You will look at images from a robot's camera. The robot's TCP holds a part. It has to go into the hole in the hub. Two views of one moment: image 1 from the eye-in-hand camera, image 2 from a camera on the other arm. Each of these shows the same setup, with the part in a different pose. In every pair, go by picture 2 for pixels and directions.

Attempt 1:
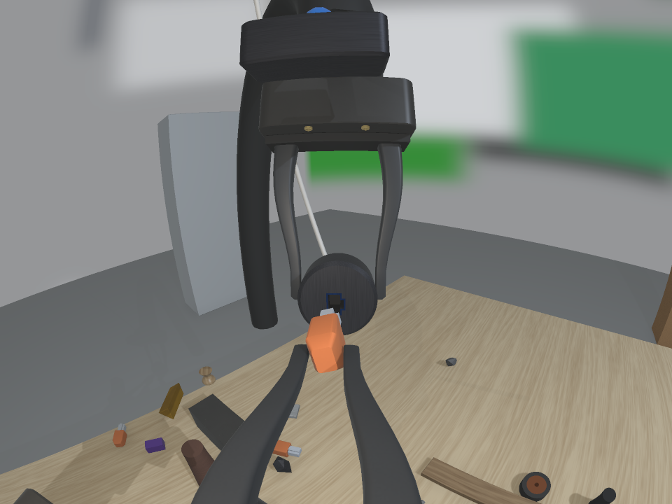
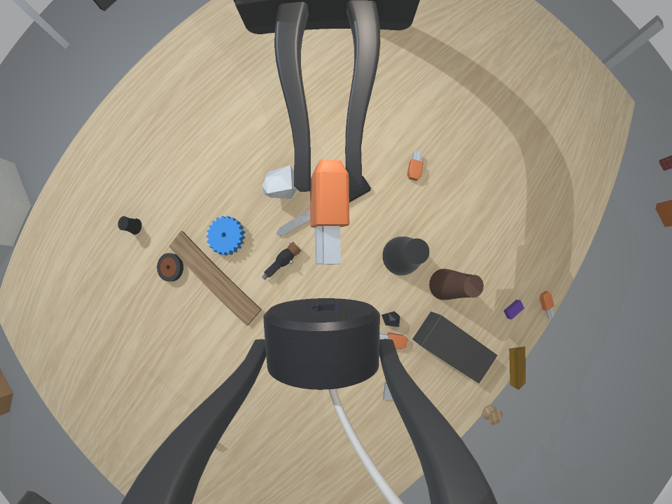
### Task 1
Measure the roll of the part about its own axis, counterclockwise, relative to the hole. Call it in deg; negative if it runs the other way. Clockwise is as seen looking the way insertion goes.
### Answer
14

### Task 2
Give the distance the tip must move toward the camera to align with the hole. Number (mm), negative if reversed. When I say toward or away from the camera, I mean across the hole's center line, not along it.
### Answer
1.0

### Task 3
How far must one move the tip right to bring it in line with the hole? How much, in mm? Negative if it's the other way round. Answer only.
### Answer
-1.6

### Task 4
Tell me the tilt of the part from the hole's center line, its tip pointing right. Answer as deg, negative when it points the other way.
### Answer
0
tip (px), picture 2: (329, 263)
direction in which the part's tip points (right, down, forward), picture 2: [0.01, 1.00, 0.06]

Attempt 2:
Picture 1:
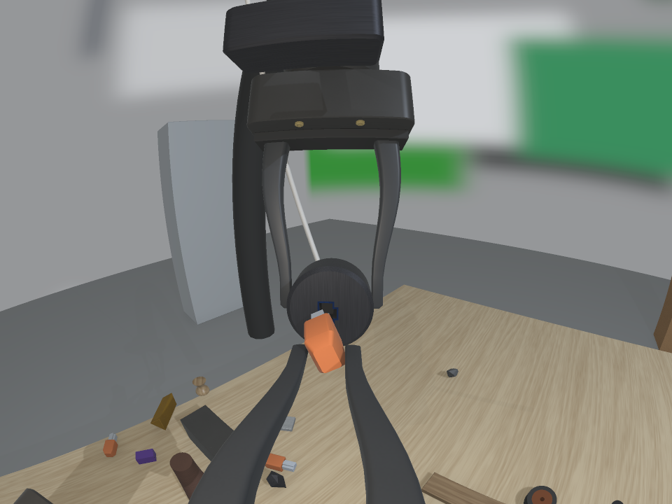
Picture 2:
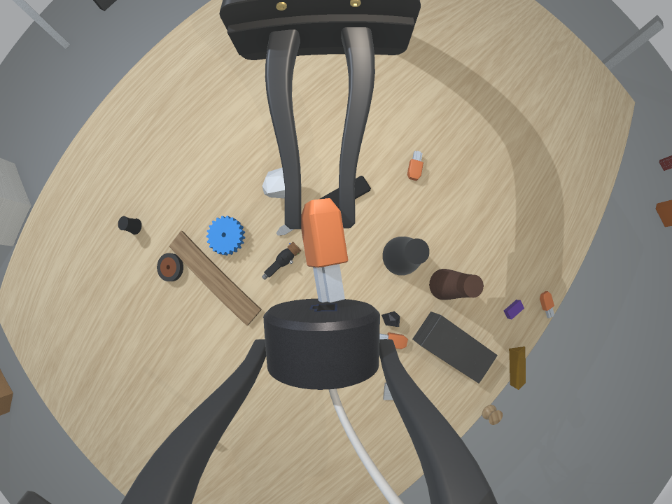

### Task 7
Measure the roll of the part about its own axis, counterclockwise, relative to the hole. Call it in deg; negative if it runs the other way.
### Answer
22

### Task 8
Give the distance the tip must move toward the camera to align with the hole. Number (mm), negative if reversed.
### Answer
3.0

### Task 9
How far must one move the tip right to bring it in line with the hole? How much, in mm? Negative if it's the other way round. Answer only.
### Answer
-2.6

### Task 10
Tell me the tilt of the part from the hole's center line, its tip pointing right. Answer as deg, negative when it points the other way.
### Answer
8
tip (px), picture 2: (332, 299)
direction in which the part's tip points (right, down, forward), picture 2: [0.15, 0.99, 0.07]

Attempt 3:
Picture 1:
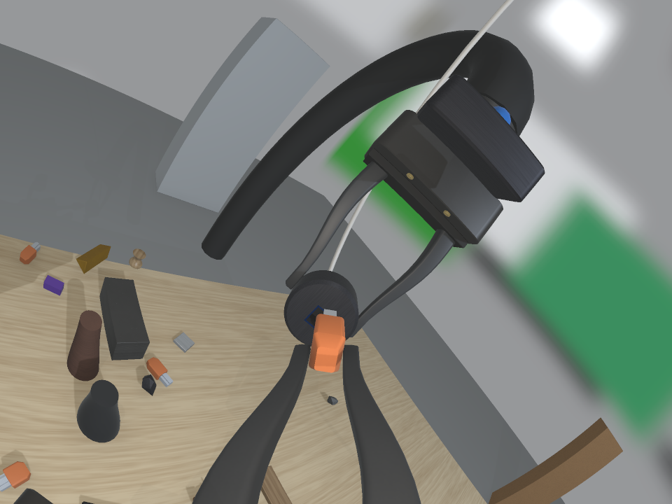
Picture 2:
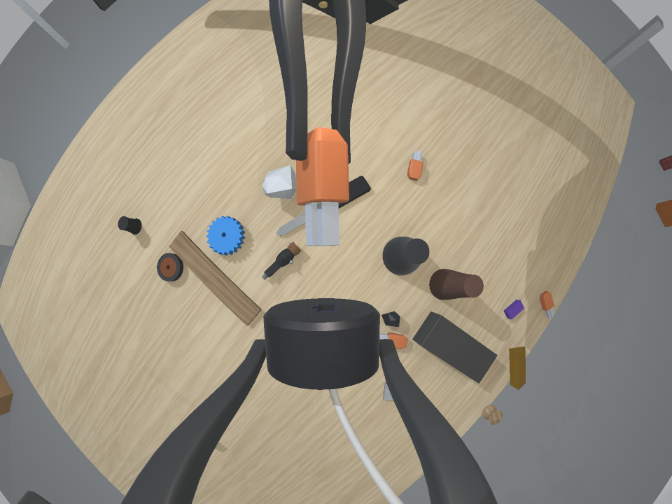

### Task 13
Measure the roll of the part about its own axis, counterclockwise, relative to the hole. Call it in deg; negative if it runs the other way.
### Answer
32

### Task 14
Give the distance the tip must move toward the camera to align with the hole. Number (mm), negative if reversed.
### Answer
-13.5

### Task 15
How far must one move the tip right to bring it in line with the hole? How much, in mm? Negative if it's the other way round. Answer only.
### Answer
0.9

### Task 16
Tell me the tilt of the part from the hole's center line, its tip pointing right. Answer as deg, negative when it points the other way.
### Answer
1
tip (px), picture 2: (323, 245)
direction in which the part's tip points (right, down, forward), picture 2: [0.02, 0.99, 0.10]
